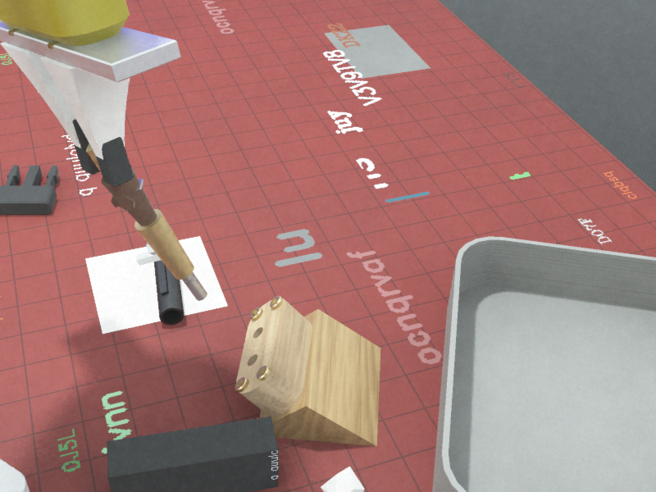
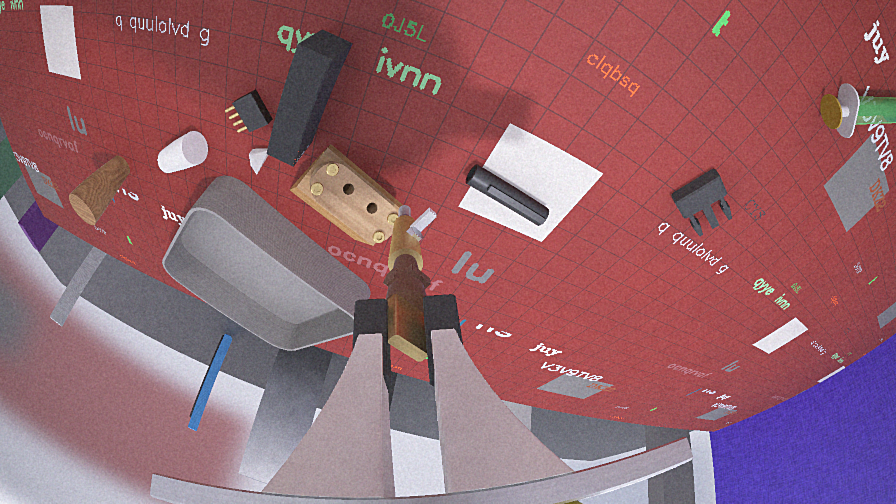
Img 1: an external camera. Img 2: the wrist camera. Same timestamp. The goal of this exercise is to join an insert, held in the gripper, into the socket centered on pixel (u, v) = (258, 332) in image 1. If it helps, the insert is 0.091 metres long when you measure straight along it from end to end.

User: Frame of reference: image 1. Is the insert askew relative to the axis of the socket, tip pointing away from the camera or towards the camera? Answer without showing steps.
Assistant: Away
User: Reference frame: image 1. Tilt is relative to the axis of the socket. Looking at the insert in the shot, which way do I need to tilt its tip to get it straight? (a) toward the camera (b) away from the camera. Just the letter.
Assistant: a
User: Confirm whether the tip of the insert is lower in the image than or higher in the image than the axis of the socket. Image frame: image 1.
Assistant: Lower
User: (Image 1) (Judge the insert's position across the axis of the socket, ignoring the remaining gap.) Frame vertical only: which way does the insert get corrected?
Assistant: Toward the top
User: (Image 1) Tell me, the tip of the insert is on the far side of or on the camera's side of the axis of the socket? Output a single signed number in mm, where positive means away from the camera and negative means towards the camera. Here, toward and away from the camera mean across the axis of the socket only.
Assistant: 9.6
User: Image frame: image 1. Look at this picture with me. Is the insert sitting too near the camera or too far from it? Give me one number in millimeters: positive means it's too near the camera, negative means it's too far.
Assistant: -9.6 mm
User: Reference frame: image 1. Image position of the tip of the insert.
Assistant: (201, 296)
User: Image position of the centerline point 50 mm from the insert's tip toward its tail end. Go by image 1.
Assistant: (146, 217)
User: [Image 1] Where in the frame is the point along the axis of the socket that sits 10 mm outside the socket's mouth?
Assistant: (242, 319)
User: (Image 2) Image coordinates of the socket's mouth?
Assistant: (372, 208)
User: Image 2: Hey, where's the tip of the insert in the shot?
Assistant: (404, 210)
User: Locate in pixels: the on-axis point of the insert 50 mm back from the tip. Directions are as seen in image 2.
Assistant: (405, 265)
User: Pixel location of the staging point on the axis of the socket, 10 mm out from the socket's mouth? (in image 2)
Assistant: (376, 211)
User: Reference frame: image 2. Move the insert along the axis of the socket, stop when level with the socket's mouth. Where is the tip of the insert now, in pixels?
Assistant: (389, 200)
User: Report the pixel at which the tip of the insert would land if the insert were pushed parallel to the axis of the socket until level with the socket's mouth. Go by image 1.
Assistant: (245, 332)
